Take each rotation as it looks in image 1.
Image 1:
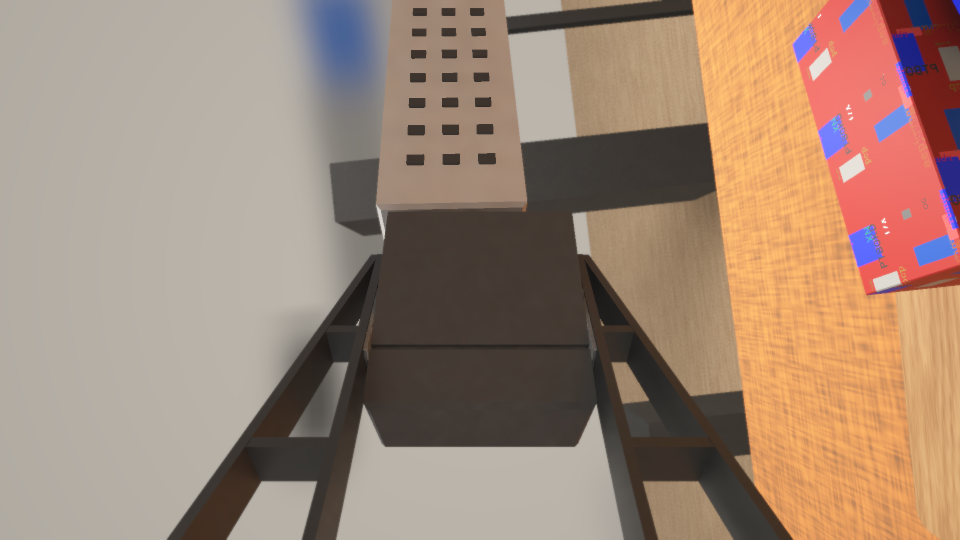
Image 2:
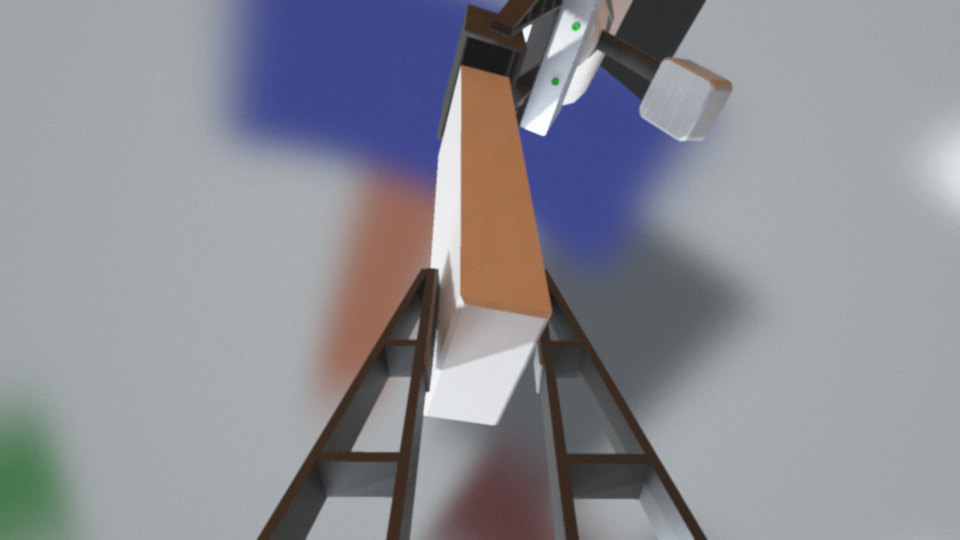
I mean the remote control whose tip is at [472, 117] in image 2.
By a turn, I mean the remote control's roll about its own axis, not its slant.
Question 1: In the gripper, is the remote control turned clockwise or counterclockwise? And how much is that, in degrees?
15° counterclockwise
